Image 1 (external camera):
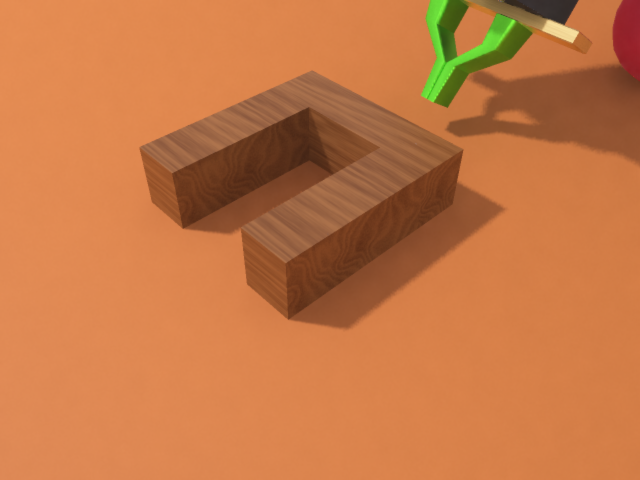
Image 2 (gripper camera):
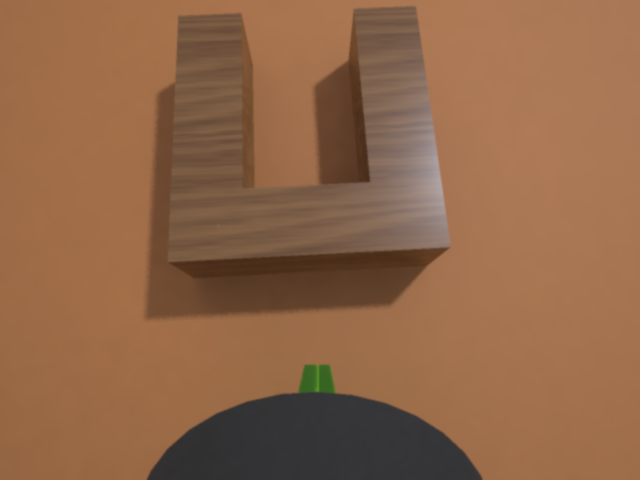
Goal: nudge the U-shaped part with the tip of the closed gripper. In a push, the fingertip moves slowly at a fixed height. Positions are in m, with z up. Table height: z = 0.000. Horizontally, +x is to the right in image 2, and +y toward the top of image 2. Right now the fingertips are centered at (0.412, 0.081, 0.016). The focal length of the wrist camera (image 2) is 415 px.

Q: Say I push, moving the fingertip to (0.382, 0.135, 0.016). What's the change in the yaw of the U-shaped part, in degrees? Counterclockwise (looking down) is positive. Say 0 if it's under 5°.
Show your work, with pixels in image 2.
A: The push goes from (317, 384) to (238, 235).
In image 2, it goes mostly up.
The center of mass is at (305, 157).
The push's line passes left of the center of mass.
Pushing up, left of the center of mass, turns it clockwise.
Answer: -13

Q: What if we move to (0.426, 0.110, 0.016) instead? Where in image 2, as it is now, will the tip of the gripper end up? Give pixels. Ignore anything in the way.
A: (355, 301)

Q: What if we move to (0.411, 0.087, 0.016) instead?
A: (314, 366)

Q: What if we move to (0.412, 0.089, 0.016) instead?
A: (317, 361)

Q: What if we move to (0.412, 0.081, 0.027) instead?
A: (317, 386)

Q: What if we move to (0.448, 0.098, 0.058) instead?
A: (453, 325)
